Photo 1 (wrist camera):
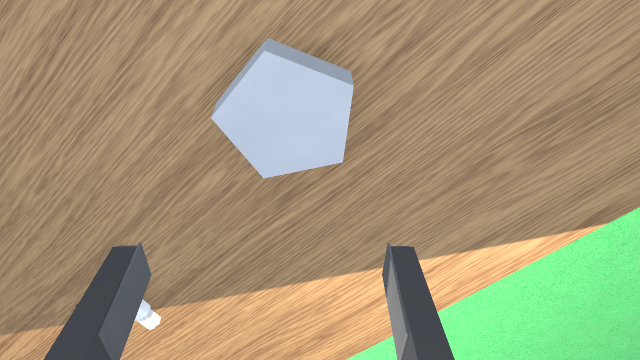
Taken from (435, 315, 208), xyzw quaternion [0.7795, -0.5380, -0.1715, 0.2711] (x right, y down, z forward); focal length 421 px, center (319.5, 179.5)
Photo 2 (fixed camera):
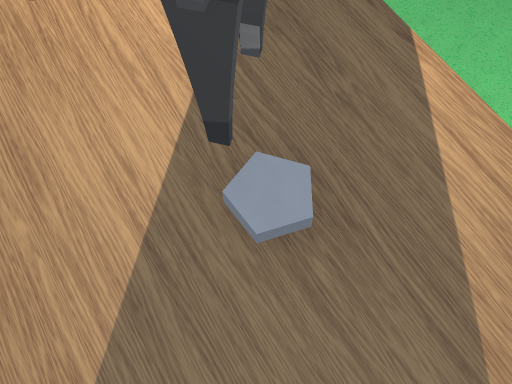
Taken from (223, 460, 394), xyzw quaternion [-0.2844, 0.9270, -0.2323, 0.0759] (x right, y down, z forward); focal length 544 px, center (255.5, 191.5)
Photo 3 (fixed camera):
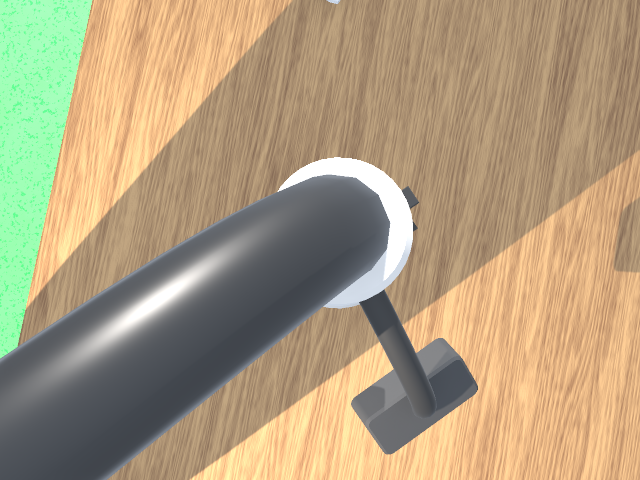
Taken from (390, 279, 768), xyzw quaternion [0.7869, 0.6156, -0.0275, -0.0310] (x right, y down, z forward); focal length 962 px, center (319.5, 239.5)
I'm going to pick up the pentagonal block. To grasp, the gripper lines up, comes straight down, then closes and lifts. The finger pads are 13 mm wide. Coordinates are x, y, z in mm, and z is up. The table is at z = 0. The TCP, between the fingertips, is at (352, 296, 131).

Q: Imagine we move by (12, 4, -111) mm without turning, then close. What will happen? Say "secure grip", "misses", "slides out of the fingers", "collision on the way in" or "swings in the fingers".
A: misses

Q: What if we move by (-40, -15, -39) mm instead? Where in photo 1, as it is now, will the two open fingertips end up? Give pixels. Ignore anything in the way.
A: (202, 257) and (359, 257)

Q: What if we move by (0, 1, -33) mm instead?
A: (174, 180) and (366, 182)
